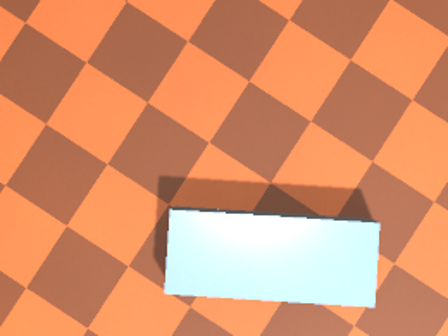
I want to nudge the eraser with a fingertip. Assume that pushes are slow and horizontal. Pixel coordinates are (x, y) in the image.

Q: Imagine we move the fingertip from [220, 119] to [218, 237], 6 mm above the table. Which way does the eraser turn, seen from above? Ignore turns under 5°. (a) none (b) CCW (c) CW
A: b
